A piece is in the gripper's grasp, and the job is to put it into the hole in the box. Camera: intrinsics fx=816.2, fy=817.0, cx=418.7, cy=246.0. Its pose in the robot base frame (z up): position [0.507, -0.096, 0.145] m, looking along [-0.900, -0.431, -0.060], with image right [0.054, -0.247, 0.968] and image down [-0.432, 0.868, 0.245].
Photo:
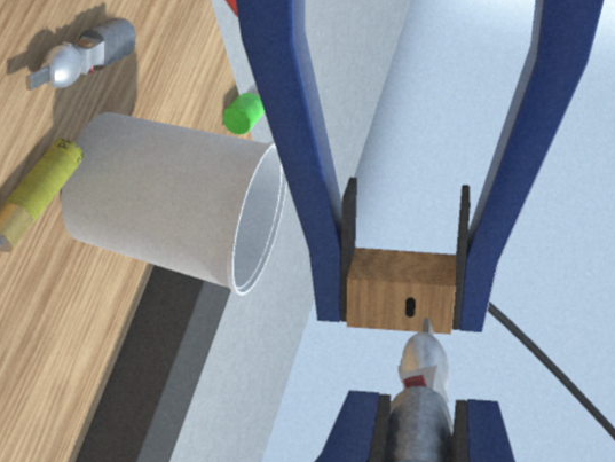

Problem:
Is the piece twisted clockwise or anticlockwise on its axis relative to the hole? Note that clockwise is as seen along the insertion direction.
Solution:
Anticlockwise

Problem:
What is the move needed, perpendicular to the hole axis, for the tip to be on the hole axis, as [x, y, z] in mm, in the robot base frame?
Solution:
[0.4, 0.4, -4.4]

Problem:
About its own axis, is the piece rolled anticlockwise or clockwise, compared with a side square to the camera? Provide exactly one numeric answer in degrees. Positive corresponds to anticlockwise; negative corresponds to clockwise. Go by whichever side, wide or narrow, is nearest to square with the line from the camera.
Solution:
19

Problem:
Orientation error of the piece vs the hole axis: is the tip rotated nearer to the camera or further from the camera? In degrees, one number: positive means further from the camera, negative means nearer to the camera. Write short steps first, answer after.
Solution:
If it were straight, the piece would be seen about 32° from end-on
It's seen about 27° from end-on
Its rear end leans 32 - 27 = 5° nearer to the camera, so its tip points further from the camera
=> 5

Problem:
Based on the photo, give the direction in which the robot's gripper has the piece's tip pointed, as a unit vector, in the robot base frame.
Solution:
[-0.68, -0.72, -0.10]

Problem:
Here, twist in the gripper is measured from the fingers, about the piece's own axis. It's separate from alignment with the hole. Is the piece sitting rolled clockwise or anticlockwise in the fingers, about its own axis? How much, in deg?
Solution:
19° anticlockwise
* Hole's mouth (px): (410, 307)
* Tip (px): (428, 326)
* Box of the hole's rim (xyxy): [404, 297, 415, 317]
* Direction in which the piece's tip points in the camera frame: [0.04, -0.36, 0.93]
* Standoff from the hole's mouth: 6.6 mm
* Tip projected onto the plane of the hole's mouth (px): (429, 311)
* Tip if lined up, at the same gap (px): (408, 322)
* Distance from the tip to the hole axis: 4.4 mm
